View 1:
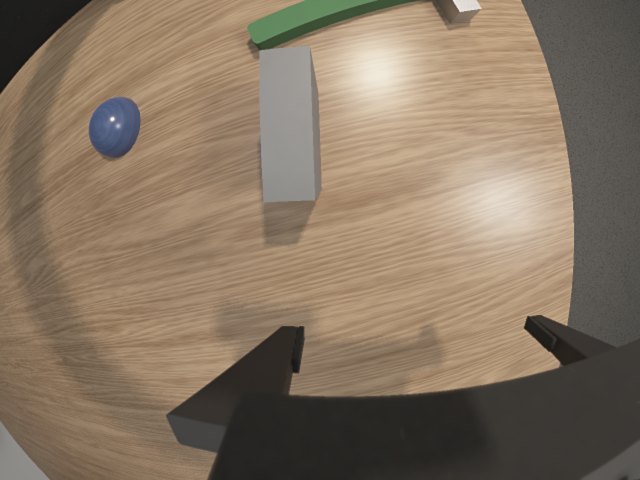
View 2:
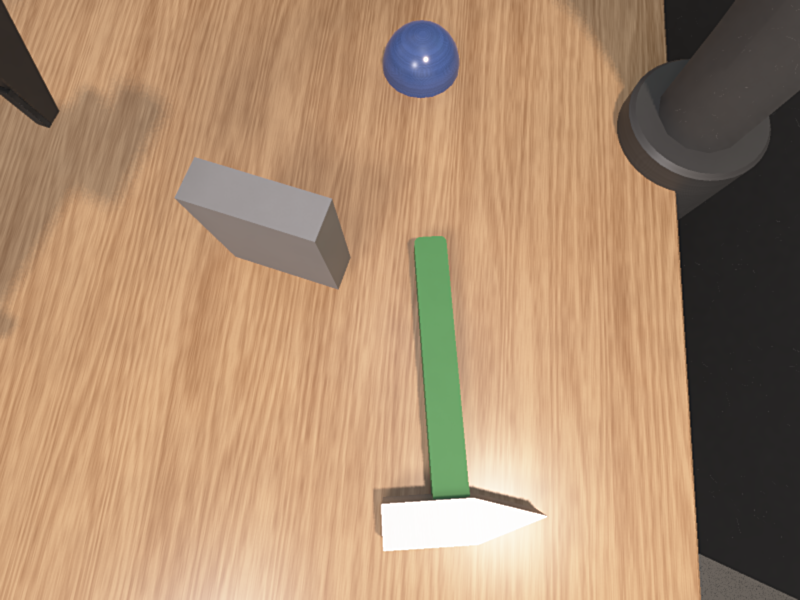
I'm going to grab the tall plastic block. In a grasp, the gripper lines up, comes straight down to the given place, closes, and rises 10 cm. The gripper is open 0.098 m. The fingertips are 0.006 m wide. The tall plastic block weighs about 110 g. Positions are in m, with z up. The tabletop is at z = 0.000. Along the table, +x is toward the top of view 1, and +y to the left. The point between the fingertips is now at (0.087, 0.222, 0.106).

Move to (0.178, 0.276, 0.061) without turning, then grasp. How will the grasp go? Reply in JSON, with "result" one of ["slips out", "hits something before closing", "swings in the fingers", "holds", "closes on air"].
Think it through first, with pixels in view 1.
Open fingertips: (208, 116) and (400, 111)
Their height above the table: 0.061 m
Way in: clear.
The fingers overlap it by 0.019 m from their tips.
Width at the pads: 0.023 m
Once gripped, the pads press on it head-on.
Weight: about 110 g
Center of mass: (297, 133), 0.009 m horizontally from the middle of where it's gripped
The pads can hold that.
Answer: {"result": "holds"}
